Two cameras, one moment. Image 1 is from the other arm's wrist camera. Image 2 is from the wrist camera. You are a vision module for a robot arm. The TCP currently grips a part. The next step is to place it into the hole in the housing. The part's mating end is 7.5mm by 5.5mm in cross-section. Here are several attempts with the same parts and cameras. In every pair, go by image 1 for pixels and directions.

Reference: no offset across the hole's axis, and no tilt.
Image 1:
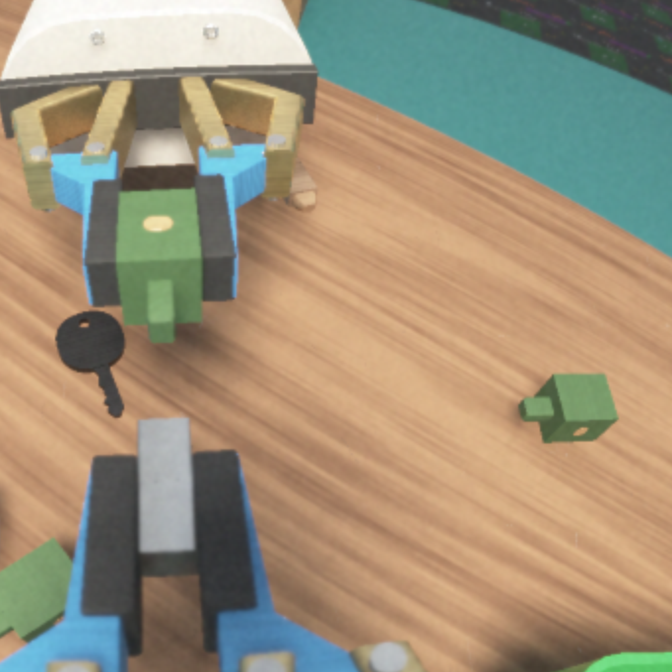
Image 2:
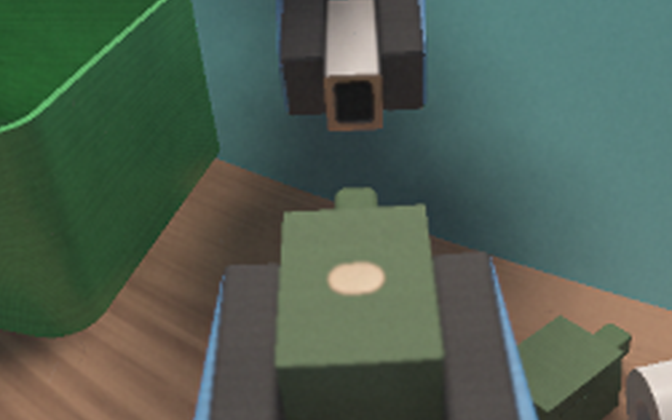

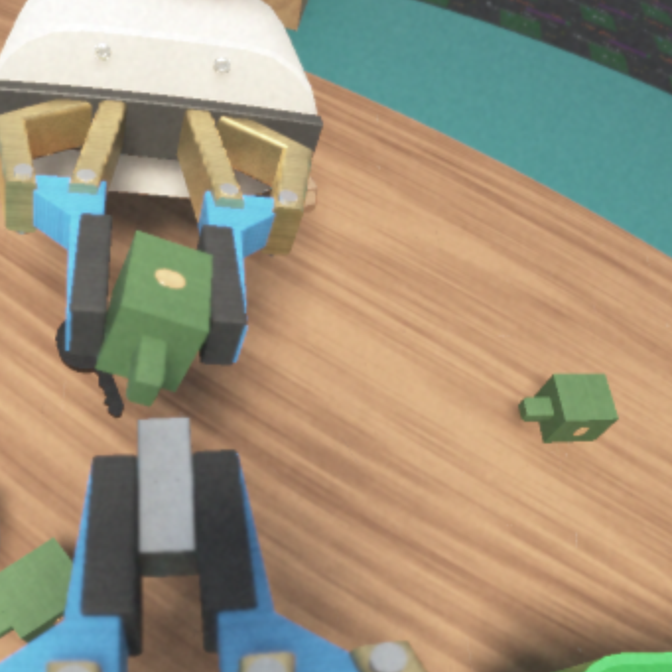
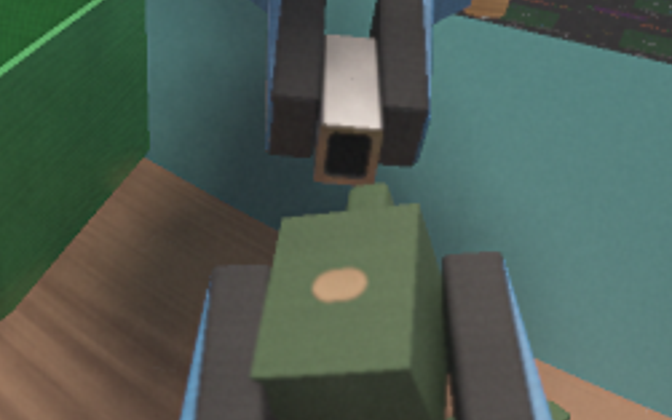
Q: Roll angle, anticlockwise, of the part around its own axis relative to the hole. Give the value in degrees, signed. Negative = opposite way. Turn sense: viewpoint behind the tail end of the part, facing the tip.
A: 22
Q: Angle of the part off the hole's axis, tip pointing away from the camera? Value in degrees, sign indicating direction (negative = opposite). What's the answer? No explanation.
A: -4
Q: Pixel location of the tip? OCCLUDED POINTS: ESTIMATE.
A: (143, 394)
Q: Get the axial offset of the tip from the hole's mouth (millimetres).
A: 9.3 mm

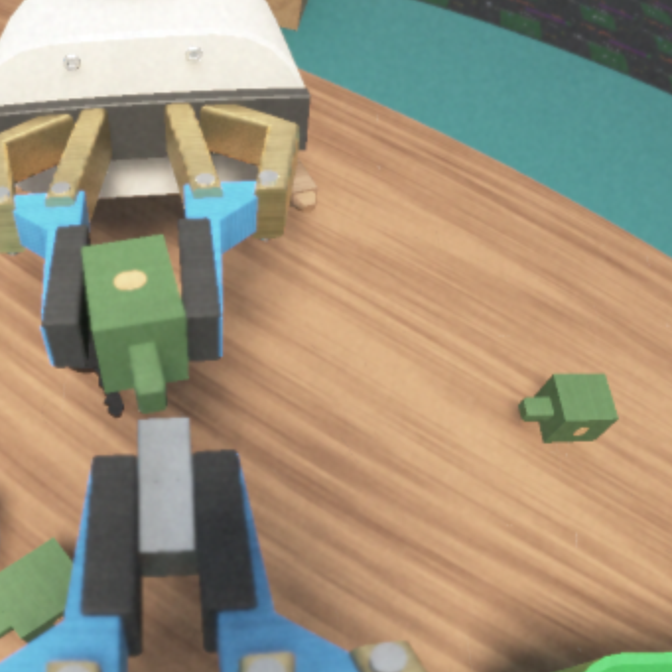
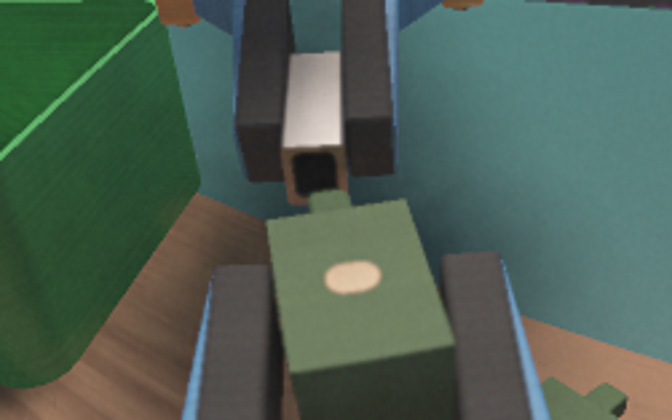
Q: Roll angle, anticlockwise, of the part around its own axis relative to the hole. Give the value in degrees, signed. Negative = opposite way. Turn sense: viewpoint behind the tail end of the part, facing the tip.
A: -1
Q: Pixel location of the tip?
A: (152, 402)
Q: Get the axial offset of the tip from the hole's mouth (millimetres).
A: 7.3 mm

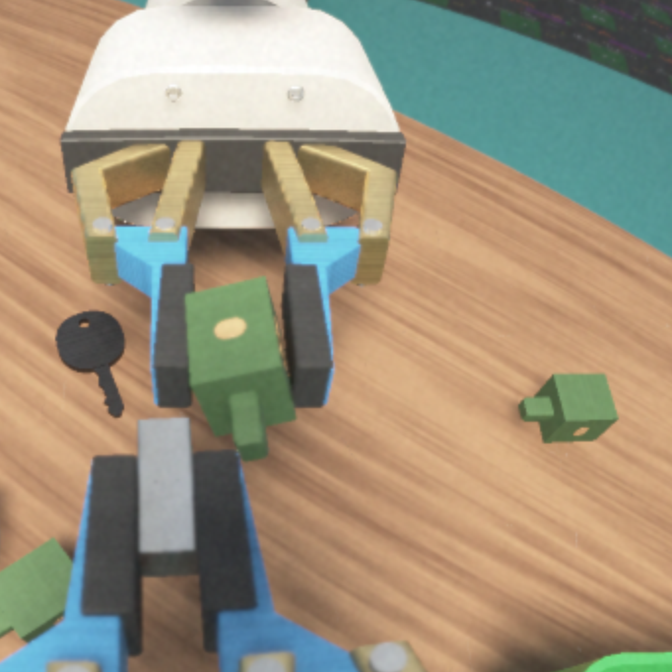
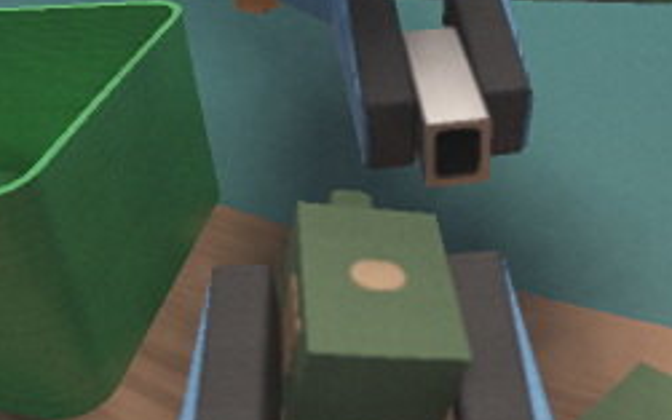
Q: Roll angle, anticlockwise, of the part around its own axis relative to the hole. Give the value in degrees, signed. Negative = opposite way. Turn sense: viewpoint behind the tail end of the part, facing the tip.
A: -15
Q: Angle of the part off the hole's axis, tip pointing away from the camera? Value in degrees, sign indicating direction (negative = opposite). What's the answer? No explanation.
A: 0
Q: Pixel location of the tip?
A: (252, 452)
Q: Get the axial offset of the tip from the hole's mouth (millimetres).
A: 0.2 mm

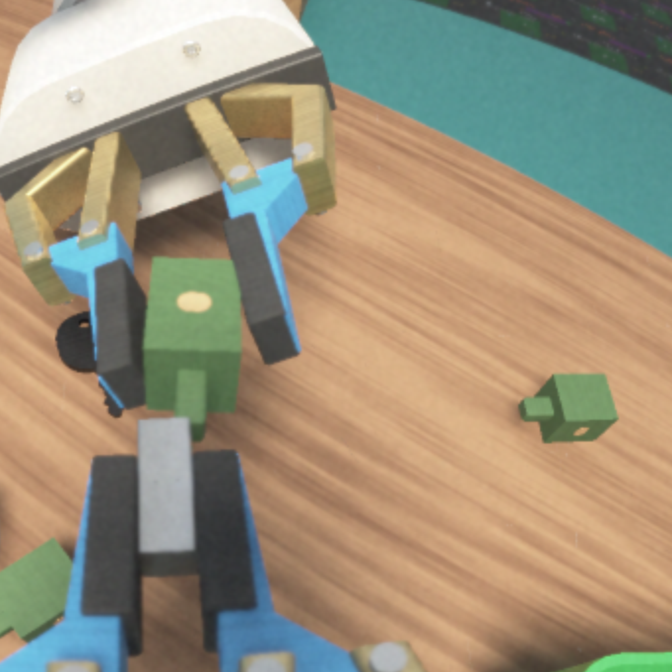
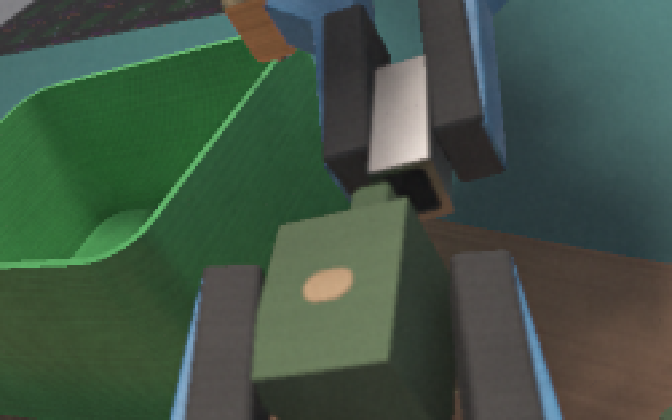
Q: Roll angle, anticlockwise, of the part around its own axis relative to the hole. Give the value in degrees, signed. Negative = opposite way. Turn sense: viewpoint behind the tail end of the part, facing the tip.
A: 2
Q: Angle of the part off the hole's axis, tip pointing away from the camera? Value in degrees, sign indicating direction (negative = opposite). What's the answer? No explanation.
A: 0
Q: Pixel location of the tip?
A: (189, 432)
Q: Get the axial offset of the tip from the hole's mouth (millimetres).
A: 0.3 mm

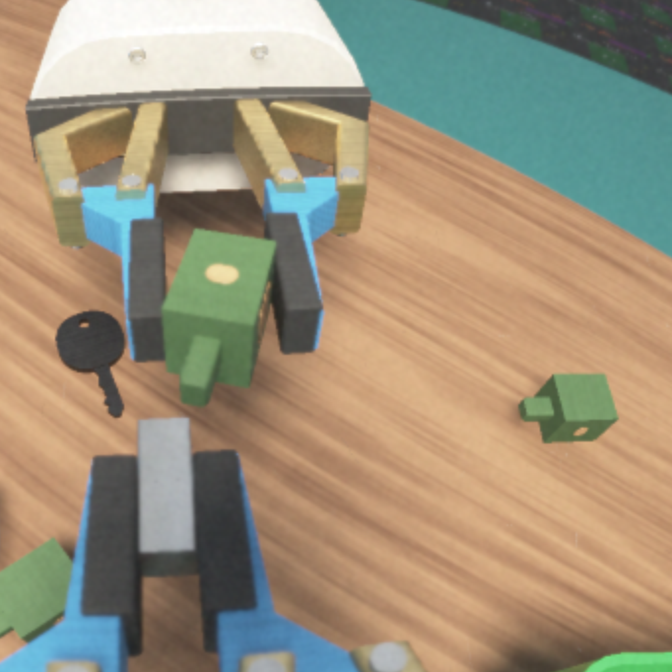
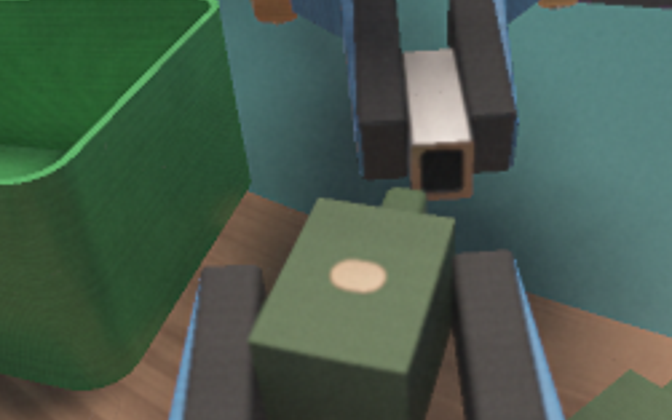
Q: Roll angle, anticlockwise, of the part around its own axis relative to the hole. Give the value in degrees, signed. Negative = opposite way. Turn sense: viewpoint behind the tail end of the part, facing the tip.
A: 0
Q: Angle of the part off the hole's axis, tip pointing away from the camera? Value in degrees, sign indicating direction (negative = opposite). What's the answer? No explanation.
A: 0
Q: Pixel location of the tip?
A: (192, 395)
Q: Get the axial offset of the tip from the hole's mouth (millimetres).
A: 7.9 mm
